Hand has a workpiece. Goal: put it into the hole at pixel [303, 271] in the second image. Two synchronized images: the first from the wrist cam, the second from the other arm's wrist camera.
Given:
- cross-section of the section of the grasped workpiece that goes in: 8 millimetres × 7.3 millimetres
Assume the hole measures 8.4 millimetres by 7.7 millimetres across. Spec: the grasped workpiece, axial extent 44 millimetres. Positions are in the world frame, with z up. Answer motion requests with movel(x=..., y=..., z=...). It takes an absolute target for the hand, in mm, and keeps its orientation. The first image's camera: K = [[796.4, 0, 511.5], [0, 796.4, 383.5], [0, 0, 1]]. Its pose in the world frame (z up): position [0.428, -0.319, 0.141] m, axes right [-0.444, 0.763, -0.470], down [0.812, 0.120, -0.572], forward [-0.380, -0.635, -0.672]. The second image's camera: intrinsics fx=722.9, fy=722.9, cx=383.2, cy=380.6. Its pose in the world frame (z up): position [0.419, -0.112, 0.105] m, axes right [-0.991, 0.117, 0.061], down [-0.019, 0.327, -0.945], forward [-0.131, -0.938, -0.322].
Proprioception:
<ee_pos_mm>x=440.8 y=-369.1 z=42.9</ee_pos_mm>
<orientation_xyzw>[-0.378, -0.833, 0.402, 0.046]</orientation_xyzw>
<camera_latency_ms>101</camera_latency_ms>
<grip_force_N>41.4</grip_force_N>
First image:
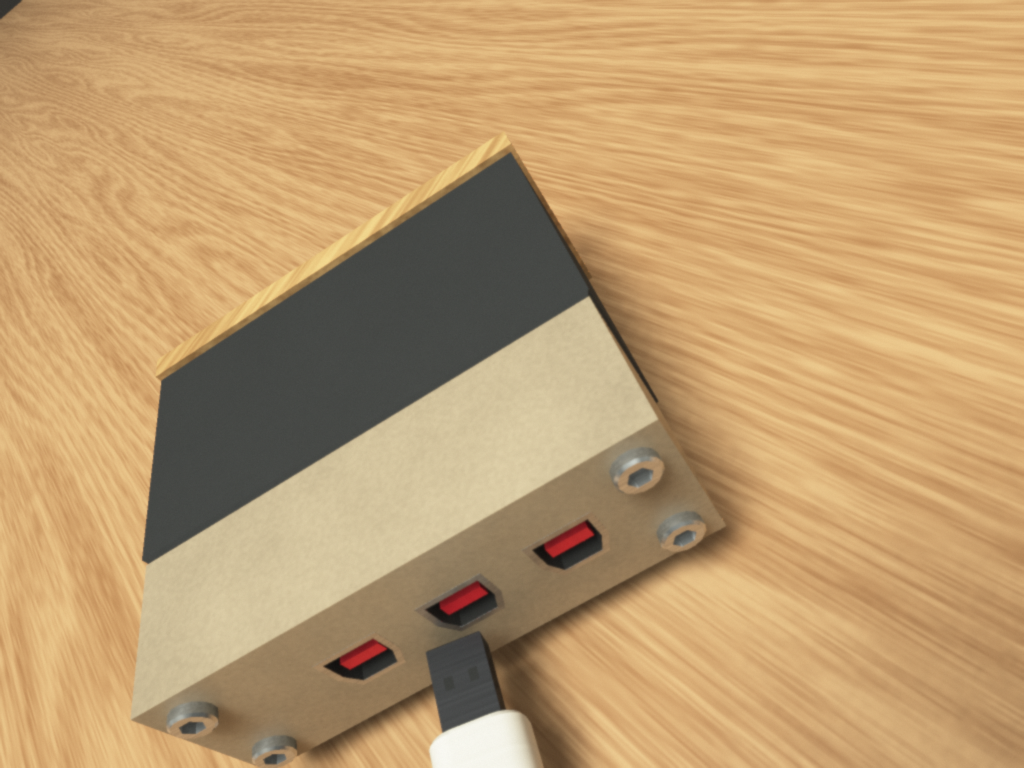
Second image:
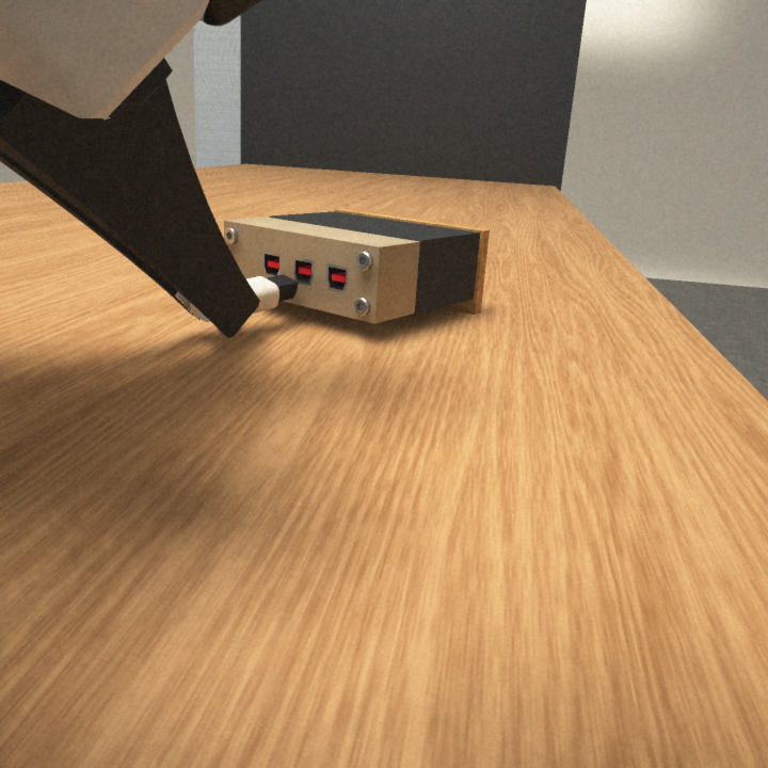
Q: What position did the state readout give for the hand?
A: x=440.8 y=-369.1 z=42.9
